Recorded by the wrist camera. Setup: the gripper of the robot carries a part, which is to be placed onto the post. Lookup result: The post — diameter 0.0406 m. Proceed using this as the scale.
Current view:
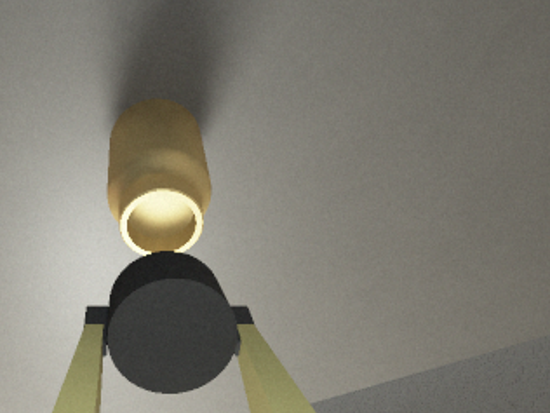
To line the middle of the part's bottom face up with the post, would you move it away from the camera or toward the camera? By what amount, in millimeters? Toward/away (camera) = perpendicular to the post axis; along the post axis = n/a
Away, 1 mm
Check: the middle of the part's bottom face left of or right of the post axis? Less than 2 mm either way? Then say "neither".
neither
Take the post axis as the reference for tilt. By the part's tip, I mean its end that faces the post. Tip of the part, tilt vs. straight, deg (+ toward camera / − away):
-22°
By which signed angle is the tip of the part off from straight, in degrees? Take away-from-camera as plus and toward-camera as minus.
+22°
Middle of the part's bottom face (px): (165, 304)
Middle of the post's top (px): (161, 226)
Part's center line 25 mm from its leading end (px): (171, 333)
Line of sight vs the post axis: 37°
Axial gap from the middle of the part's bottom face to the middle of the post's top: 53 mm
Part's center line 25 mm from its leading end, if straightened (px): (168, 353)
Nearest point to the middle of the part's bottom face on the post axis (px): (167, 305)
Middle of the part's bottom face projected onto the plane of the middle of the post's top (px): (159, 225)
